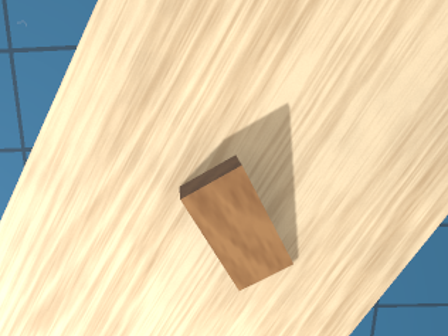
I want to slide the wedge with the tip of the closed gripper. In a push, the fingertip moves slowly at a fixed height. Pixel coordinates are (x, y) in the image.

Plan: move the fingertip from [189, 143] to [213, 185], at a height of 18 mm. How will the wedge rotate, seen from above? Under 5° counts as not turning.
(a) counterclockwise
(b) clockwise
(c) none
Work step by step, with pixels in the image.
In the image, it goes mostly down.
The center of mass is at [231, 216]. Projected to the push's height, it's at [233, 222].
The push's line passes through the center of mass.
Pushing down, through the center of mass, slides it with almost no turn.
Answer: c
